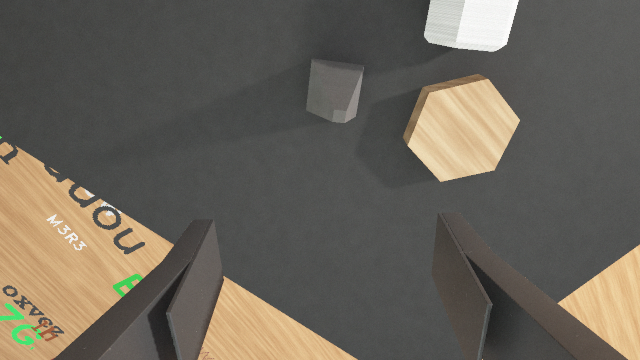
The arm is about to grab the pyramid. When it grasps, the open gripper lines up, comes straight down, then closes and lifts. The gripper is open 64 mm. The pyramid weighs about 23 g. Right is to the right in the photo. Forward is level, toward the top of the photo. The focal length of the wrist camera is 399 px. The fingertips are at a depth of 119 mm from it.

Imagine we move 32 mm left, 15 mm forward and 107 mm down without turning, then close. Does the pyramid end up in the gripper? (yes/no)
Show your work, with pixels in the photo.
Open fingertips: (201, 109) and (322, 105)
Their height above the table: 39 mm
Way in: a finger hits the pyramid at (332, 121).
Answer: no
